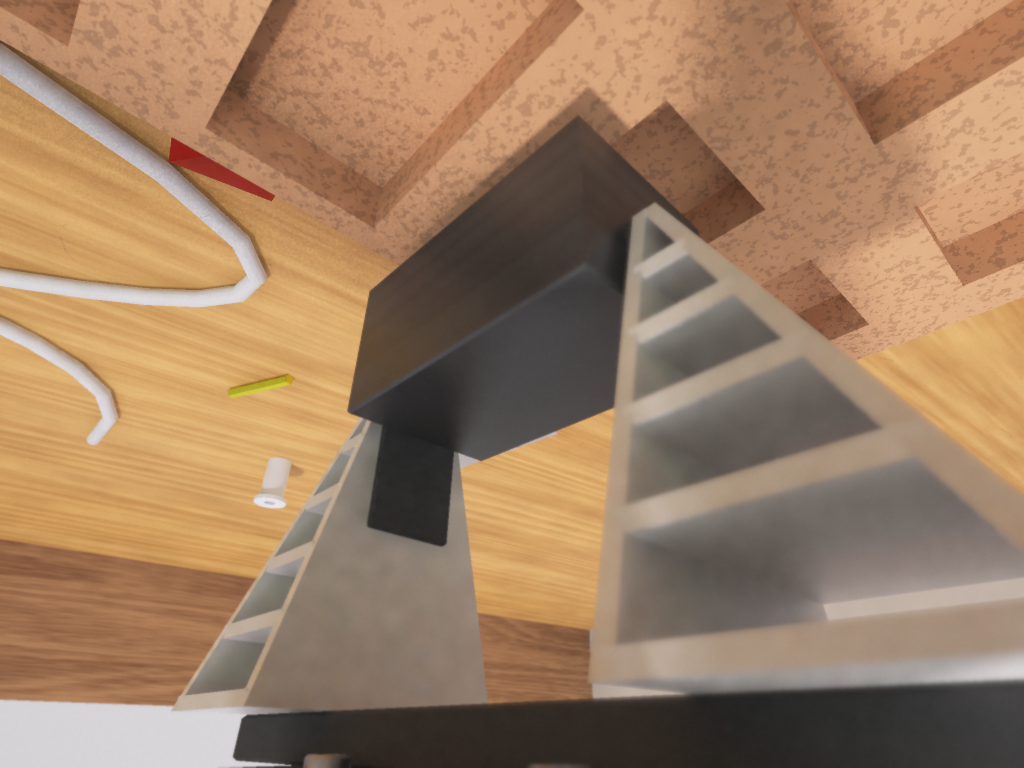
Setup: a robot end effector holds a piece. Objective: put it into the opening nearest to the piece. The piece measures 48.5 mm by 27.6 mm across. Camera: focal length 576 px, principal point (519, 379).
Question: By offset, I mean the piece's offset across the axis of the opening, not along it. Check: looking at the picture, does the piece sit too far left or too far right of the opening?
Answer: Too far left
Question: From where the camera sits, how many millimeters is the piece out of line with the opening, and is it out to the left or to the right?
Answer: 13 mm, to the left
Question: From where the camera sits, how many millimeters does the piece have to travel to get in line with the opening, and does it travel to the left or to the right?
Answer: 13 mm, to the right
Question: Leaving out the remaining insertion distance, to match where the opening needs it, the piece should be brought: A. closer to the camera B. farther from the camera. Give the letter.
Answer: B
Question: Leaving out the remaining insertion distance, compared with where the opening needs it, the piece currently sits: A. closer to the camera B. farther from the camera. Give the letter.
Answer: A
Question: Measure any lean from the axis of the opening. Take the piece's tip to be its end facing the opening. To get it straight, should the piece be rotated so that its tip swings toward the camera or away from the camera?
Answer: Away from the camera
